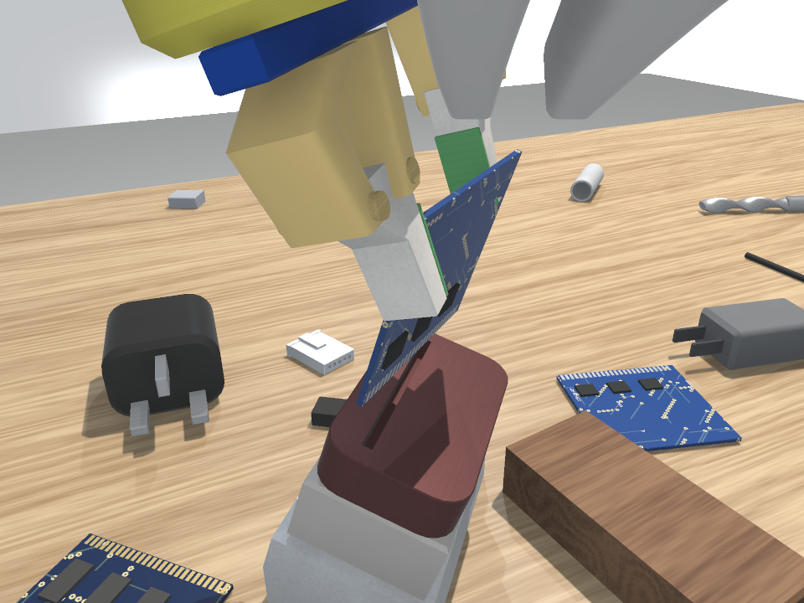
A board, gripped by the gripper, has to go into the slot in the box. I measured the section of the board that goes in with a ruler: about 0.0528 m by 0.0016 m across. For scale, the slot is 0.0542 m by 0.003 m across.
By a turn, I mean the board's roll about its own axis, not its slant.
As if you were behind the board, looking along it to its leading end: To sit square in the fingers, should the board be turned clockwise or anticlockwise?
anticlockwise
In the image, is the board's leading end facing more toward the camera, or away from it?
away
